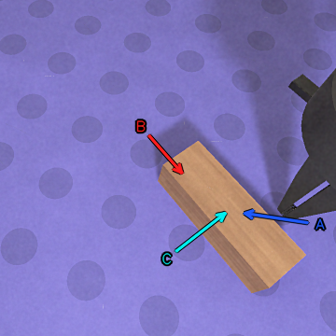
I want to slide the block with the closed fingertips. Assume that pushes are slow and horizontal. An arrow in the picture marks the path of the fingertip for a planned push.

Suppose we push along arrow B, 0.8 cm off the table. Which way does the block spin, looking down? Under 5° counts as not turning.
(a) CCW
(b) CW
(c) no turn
c
